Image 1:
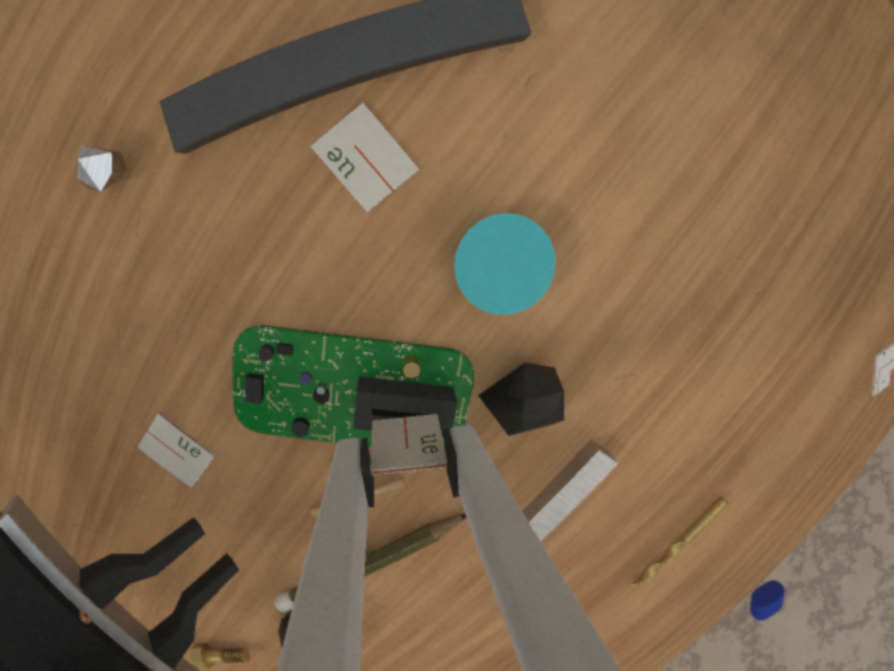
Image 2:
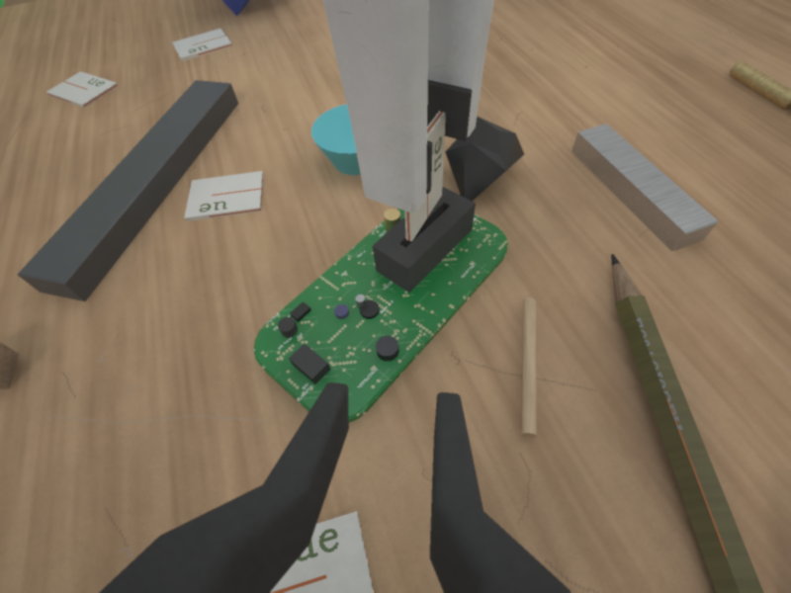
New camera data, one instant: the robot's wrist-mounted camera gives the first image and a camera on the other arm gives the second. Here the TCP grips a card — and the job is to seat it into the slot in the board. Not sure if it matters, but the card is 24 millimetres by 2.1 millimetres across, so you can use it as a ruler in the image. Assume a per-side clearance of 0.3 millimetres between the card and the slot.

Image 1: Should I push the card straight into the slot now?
No. Roll the card 13° clockwise, as seen from its tail end. Then push it straight in.
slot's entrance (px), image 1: (405, 415)
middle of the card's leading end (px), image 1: (405, 419)
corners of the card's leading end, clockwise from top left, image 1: (372, 420), (437, 413), (437, 418), (373, 425)
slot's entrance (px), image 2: (425, 223)
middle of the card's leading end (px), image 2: (424, 216)
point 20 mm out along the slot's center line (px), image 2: (425, 178)
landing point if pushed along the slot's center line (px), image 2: (424, 223)
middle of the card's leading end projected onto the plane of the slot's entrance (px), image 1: (404, 415)

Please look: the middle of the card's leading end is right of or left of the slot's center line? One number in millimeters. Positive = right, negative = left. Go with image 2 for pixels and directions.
-0.3
